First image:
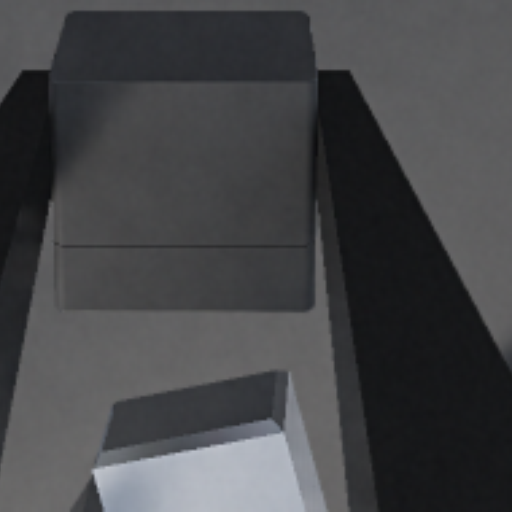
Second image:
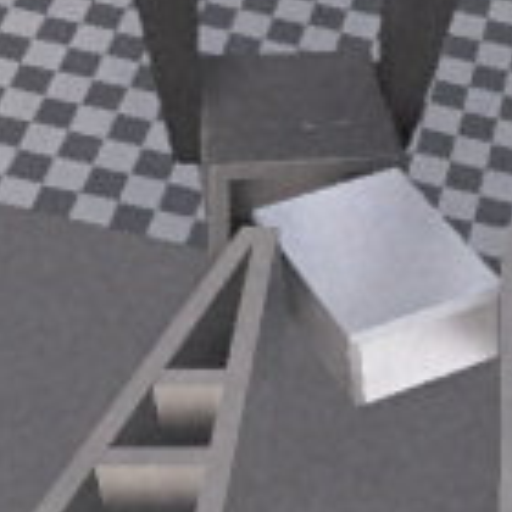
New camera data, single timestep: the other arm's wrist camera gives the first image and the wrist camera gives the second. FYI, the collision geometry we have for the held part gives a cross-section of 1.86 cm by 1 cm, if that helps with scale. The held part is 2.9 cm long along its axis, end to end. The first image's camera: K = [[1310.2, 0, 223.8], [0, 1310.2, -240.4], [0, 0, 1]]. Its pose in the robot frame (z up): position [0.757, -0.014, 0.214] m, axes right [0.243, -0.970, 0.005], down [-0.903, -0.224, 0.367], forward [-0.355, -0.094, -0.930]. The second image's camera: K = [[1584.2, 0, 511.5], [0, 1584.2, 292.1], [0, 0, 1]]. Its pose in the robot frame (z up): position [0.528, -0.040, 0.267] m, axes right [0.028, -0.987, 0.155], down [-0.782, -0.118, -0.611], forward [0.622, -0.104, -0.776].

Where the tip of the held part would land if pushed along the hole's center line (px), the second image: [313, 164]
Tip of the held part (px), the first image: [191, 409]

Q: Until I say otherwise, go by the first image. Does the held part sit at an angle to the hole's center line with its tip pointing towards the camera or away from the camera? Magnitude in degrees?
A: 8° away

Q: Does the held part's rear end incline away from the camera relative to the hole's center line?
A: No
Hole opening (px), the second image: [307, 210]
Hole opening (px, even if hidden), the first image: [186, 265]
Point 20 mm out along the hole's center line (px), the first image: [188, 436]
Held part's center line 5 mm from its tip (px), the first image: [204, 457]

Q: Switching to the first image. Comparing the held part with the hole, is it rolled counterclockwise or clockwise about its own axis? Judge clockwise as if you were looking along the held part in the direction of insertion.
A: Counterclockwise
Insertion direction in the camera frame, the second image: [-0.23, -0.68, 0.70]

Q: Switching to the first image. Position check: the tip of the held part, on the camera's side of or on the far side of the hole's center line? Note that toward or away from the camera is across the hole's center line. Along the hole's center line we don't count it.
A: Camera's side

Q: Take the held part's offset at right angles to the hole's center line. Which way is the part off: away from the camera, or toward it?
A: toward
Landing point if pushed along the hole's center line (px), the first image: [190, 311]
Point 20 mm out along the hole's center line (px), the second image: [331, 316]
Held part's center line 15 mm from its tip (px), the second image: [379, 284]
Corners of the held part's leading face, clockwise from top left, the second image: [258, 210], [386, 172], [390, 226], [265, 265]
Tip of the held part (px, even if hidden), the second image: [326, 218]

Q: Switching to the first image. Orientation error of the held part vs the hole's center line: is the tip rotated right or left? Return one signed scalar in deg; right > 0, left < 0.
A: -15

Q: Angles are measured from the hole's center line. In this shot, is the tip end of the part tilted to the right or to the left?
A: It's tilted to the left.
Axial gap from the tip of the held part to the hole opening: 11 mm

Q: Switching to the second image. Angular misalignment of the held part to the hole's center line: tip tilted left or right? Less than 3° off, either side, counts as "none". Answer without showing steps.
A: Left

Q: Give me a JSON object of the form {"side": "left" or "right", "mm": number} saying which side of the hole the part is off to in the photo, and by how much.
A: {"side": "right", "mm": 2}

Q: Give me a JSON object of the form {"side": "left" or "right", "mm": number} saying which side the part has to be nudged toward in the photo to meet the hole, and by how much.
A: {"side": "left", "mm": 2}
